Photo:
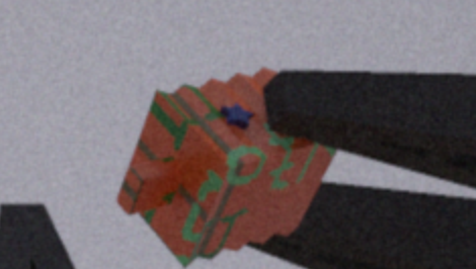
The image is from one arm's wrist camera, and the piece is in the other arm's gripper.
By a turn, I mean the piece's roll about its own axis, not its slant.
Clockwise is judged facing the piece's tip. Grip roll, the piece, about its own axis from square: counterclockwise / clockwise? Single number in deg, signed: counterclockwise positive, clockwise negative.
+19
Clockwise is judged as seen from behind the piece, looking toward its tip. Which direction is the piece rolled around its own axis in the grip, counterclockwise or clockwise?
Clockwise
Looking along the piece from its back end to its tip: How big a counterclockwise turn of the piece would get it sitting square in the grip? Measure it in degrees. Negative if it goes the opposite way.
+19
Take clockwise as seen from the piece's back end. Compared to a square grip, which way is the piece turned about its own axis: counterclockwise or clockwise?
Clockwise
